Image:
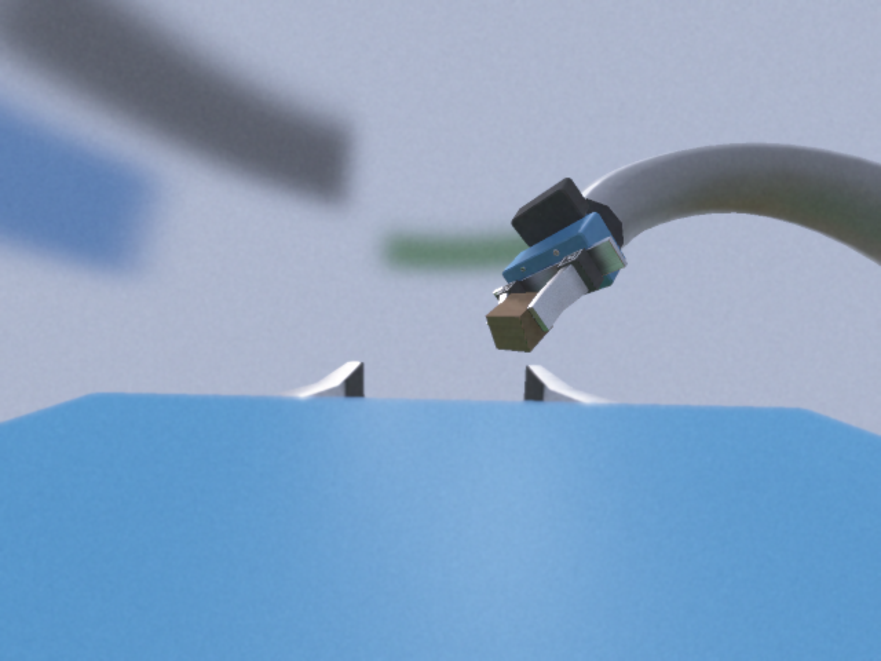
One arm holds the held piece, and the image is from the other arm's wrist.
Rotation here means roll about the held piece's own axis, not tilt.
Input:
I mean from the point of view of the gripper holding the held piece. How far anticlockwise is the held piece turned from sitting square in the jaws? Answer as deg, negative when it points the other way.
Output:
+18
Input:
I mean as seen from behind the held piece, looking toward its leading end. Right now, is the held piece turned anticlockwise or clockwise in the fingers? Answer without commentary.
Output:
anticlockwise
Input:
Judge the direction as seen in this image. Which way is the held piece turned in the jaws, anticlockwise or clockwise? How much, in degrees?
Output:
18 deg clockwise
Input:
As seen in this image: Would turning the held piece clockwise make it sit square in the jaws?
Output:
no
